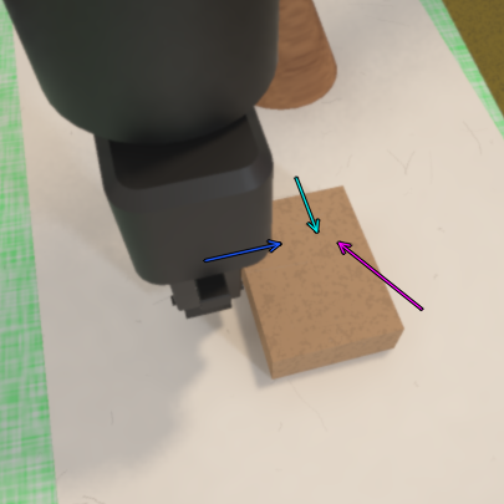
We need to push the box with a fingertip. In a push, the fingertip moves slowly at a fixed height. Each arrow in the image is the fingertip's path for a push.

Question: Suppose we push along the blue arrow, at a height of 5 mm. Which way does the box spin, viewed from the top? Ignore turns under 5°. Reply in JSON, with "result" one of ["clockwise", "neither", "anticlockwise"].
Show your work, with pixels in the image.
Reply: The push goes from [205, 260] to [279, 243].
In the image, it goes mostly right.
The center of mass is at [309, 278]. Projected to the push's height, it's at [308, 284].
The push's line passes above the center of mass.
Pushing right, above the center of mass, turns it clockwise.
Answer: {"result": "clockwise"}
